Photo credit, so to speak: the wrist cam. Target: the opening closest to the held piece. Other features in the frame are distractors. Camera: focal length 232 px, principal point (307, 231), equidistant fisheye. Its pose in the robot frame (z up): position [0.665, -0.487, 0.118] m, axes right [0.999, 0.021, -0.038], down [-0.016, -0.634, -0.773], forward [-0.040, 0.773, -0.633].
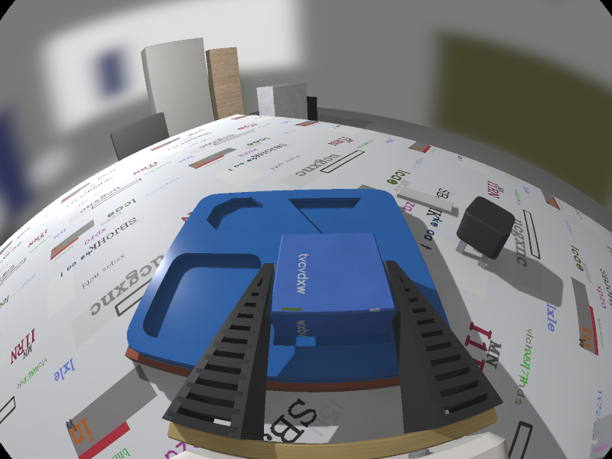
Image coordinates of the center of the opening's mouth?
(331, 296)
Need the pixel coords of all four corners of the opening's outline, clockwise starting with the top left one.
(283, 259), (373, 257), (392, 341), (272, 345)
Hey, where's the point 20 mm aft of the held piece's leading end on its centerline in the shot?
(330, 266)
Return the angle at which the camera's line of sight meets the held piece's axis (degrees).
37 deg
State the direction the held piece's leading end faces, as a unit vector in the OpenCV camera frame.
[0.03, 0.80, 0.60]
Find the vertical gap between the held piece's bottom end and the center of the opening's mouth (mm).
3.6 mm
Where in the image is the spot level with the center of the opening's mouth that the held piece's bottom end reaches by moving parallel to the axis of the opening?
(329, 297)
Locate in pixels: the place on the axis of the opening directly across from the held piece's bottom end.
(331, 292)
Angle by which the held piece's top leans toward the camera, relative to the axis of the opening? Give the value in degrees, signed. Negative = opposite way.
-2
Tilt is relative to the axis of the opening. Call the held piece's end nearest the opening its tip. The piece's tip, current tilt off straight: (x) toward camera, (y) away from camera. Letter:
x
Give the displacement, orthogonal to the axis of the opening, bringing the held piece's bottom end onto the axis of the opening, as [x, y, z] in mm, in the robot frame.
[1.1, 0.6, 0.0]
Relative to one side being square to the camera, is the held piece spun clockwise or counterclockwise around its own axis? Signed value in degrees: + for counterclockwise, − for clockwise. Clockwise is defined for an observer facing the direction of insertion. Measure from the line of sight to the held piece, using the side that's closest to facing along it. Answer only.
5
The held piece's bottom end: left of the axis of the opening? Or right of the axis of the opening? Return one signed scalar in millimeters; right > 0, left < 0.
-1.0
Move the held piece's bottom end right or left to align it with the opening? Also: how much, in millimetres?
right, 1.0 mm
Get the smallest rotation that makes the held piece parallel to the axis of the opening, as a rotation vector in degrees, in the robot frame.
[2, 0, 0]
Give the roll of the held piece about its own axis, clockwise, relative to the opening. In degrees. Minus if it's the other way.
0
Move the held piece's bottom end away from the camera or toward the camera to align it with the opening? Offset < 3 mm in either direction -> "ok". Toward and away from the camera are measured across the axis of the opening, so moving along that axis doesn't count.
ok
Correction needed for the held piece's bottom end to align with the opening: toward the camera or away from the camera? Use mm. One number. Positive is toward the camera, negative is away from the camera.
-0.7
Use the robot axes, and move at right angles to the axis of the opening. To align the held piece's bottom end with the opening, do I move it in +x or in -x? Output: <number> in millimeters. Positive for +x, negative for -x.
1.1
